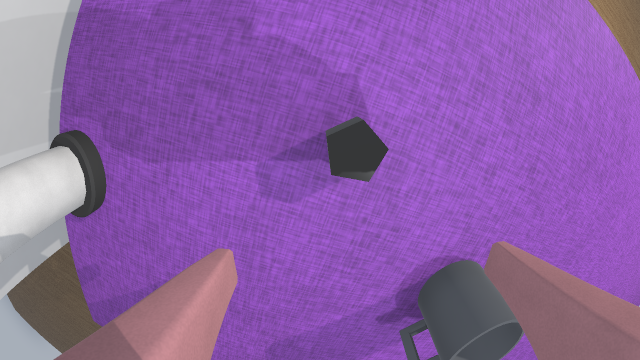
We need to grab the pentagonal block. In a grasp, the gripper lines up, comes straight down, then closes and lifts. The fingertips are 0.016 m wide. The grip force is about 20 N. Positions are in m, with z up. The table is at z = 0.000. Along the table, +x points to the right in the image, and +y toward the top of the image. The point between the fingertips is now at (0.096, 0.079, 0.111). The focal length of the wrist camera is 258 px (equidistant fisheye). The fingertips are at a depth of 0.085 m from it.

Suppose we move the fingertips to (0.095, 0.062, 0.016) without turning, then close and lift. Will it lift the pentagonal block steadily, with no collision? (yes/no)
no

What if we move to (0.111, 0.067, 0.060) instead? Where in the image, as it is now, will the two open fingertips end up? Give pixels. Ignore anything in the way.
(291, 226) and (458, 223)

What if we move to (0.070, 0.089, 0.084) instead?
(196, 206) and (414, 209)
